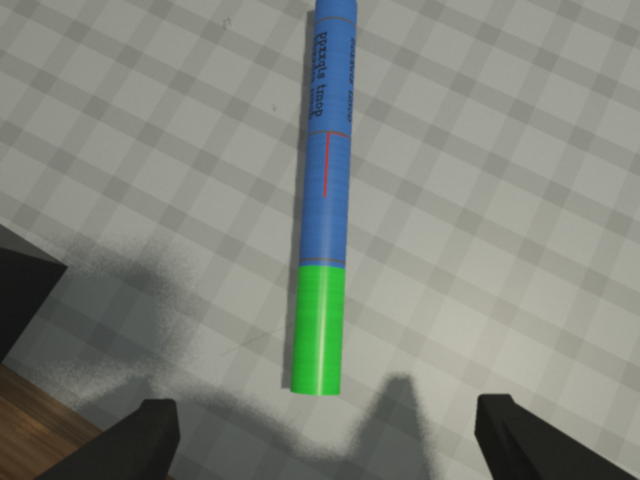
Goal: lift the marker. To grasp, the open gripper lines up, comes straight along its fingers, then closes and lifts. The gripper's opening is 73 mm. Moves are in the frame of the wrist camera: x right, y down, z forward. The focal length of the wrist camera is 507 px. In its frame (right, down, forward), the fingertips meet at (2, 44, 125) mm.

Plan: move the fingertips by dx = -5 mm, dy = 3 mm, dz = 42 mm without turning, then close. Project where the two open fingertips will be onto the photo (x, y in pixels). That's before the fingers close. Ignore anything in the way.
(199, 384) and (420, 380)

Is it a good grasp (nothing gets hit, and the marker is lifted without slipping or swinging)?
Yes.

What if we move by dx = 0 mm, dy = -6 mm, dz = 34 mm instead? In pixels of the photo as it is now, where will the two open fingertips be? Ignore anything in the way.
(209, 361) and (441, 357)

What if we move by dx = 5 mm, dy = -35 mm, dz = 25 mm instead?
(219, 272) and (466, 268)

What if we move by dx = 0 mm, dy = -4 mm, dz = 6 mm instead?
(185, 396) and (467, 391)

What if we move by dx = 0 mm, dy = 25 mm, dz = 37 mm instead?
(211, 455) and (439, 451)

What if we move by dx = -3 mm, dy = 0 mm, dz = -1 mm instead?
(166, 420) and (465, 416)

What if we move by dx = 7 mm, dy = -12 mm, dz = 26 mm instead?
(226, 349) and (472, 345)
